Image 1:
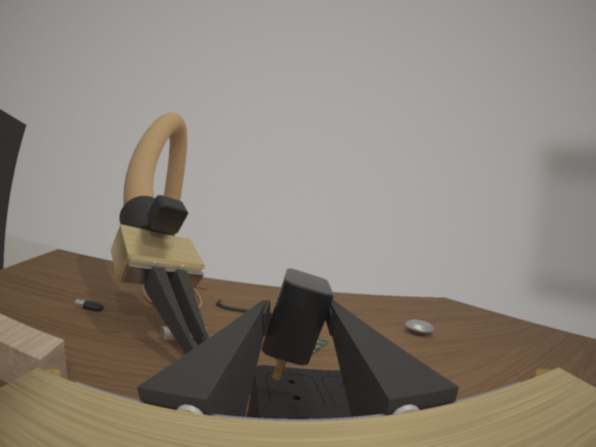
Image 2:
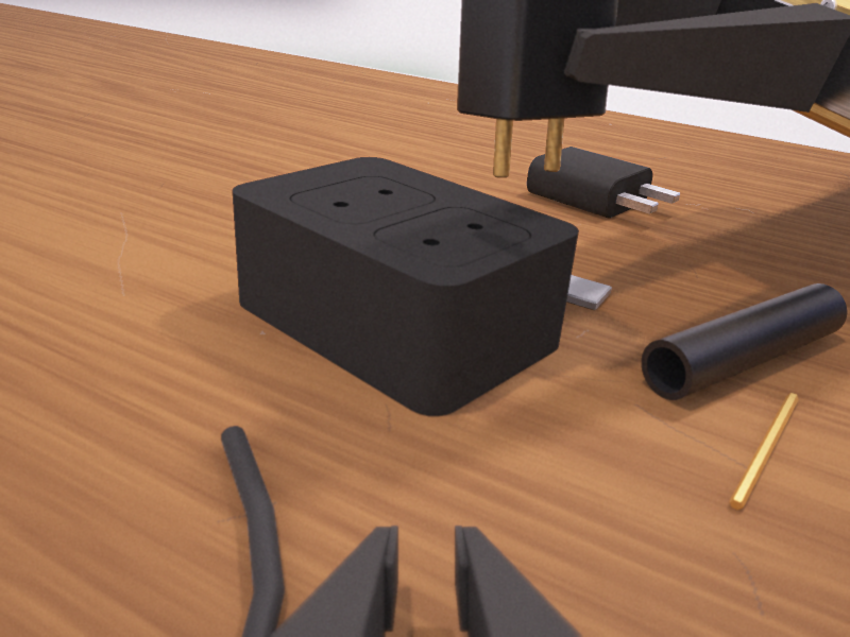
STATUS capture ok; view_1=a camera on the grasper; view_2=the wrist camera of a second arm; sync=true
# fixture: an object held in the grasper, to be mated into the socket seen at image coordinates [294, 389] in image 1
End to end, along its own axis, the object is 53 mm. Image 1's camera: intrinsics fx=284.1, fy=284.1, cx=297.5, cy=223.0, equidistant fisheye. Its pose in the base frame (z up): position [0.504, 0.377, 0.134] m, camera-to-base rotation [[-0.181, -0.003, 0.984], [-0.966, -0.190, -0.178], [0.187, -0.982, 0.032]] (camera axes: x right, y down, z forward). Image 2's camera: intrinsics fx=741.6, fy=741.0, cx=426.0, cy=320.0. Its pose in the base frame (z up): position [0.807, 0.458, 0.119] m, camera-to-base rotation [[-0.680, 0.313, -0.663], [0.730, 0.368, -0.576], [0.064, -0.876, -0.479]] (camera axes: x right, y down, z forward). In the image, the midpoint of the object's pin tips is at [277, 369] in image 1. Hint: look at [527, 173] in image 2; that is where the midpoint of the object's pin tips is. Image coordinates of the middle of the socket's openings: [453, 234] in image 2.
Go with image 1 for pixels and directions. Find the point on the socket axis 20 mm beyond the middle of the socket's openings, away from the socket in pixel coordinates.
[300, 361]
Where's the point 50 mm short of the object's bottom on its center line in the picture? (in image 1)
[306, 286]
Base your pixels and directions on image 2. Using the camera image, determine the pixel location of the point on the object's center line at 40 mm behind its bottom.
[539, 14]
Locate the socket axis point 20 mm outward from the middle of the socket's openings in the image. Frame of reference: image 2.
[459, 165]
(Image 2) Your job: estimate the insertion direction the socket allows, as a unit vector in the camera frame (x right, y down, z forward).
[-0.06, 0.88, 0.48]
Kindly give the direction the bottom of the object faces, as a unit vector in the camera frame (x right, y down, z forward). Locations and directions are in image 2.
[-0.03, 0.93, 0.36]
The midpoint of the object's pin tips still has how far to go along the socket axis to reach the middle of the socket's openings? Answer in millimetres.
19.6 mm
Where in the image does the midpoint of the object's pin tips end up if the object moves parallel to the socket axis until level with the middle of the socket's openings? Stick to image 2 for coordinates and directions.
[518, 240]
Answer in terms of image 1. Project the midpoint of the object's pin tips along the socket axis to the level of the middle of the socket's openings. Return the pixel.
[271, 397]
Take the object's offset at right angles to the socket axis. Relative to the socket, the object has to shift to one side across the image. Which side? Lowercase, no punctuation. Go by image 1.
right
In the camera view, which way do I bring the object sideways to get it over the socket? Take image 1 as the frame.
To the right
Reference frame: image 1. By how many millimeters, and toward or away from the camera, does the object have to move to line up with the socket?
14.2 mm away from the camera.
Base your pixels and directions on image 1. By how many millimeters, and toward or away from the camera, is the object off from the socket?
14.2 mm toward the camera.
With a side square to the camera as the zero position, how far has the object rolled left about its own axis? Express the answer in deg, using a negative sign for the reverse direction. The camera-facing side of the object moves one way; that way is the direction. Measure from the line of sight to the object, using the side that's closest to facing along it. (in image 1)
-5
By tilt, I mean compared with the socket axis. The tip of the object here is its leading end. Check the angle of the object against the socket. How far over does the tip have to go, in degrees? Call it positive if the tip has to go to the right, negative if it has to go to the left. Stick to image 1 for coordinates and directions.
+7°
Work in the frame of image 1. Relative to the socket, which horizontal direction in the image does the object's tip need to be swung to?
Right
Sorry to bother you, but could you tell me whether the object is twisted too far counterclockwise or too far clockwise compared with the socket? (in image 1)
Clockwise
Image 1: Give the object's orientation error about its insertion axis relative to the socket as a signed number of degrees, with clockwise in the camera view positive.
10°
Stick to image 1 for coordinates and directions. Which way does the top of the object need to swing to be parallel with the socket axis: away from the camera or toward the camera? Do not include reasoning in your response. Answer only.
away
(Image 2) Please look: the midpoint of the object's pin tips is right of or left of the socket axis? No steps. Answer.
right
